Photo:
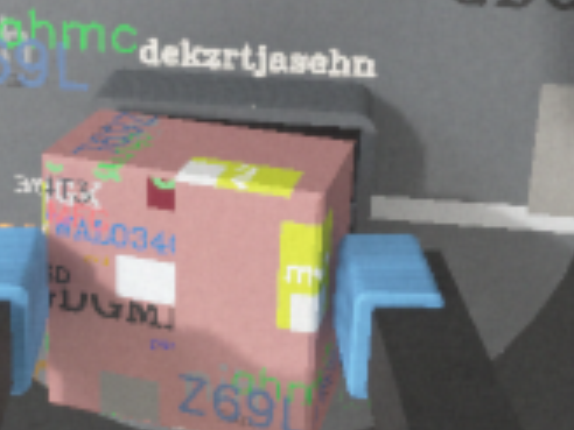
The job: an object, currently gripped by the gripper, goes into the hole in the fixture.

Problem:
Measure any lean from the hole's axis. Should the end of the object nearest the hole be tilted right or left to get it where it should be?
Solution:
left
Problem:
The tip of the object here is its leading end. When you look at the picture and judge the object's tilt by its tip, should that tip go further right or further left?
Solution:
The tip should go further left.
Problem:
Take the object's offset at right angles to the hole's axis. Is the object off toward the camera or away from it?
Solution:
toward
